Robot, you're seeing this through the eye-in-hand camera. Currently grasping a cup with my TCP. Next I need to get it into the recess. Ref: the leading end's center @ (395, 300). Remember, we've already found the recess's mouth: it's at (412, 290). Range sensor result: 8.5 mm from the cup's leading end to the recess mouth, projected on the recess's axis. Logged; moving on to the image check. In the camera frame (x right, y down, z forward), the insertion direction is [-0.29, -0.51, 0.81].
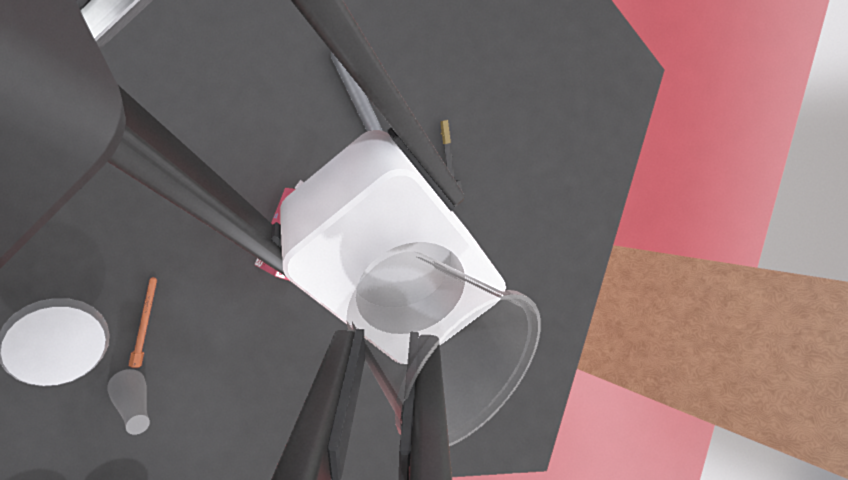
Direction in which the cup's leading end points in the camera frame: [-0.61, -0.43, 0.67]
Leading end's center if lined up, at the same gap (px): (419, 307)
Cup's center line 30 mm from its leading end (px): (465, 364)
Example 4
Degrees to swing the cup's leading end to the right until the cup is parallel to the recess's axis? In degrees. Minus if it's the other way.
20
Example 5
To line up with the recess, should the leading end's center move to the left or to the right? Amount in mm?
Right, 6 mm
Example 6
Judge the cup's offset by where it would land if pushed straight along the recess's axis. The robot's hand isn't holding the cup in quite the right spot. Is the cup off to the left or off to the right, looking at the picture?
It's off to the left.
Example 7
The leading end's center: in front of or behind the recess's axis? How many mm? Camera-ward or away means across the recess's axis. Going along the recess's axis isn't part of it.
In front, 6 mm
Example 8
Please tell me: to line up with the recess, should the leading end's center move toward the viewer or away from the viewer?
Away
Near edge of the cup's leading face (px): (381, 261)
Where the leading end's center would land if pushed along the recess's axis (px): (389, 283)
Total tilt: 21°
